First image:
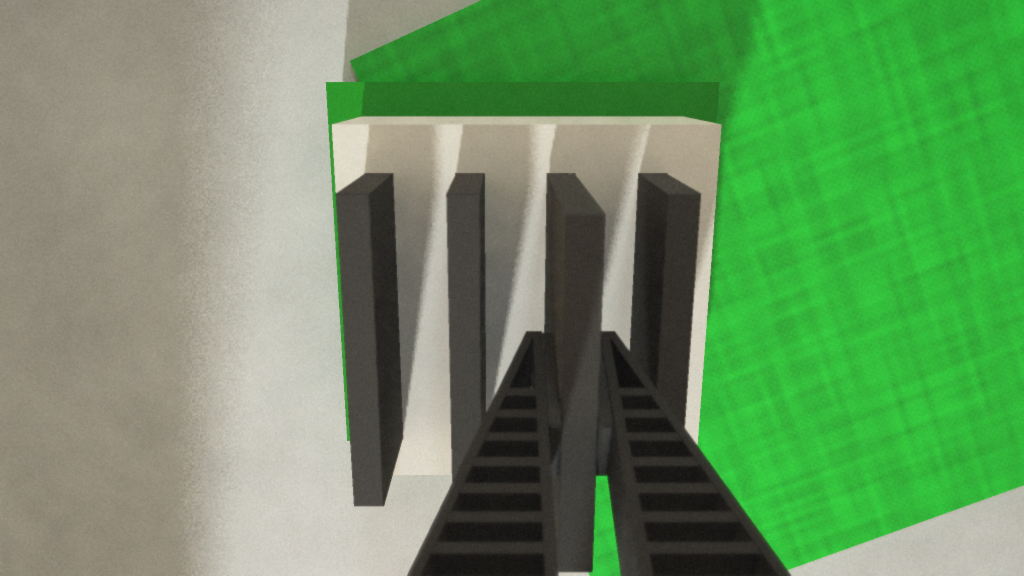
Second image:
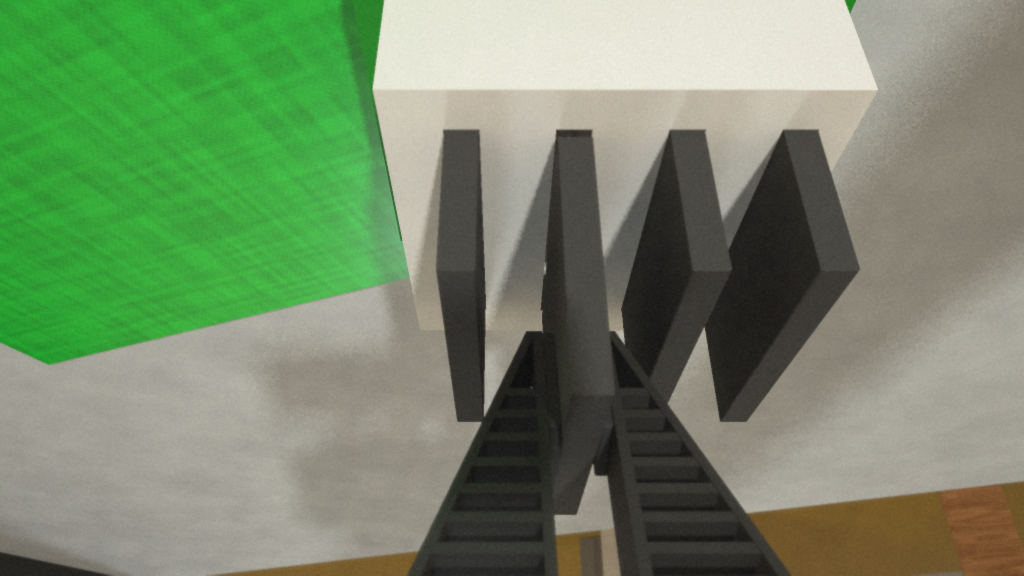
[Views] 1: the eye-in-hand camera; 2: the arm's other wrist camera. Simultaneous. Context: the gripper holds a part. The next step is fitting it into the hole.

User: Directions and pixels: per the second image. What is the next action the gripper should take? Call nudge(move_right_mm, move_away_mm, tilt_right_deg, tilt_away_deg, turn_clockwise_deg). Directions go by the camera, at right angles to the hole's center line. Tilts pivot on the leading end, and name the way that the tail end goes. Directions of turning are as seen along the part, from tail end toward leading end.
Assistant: nudge(-0.1, 0.0, 0, 0, 0)
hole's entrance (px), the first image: [558, 312]
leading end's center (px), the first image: [558, 314]
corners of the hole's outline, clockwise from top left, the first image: [546, 172], [576, 172], [569, 439], [542, 439]
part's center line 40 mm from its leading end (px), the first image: [575, 385]
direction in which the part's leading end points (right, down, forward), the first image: [0.00, -0.26, 0.97]
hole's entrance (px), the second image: [562, 235]
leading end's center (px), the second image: [563, 240]
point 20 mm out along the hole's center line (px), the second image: [566, 319]
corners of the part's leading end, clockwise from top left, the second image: [558, 135], [593, 135], [566, 314], [541, 314]
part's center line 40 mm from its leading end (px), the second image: [572, 423]
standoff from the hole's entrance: 1.3 mm
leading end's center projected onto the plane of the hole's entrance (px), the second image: [562, 235]
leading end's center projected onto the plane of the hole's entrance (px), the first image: [557, 312]
